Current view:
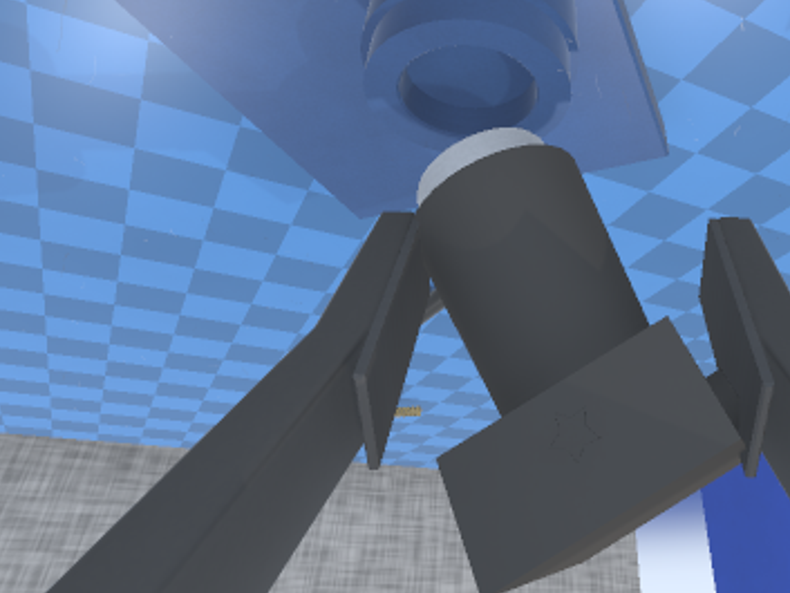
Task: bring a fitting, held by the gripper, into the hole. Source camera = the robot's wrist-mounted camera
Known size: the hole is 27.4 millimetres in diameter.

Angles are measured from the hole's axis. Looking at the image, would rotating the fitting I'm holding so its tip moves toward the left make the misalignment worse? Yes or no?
Yes
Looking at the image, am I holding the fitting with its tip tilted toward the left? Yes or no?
Yes
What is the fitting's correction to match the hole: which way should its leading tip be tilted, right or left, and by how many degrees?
Right, 24.2 degrees
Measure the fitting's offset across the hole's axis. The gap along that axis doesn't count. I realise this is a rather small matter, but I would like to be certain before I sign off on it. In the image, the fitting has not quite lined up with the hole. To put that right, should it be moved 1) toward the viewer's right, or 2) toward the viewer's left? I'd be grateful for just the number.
2
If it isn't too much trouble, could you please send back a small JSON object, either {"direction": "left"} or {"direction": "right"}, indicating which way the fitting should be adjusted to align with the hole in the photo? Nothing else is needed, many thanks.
{"direction": "left"}
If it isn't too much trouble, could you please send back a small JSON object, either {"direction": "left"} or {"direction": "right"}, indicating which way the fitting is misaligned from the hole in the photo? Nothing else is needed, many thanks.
{"direction": "right"}
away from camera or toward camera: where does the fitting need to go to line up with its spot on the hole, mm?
toward camera, 8.2 mm
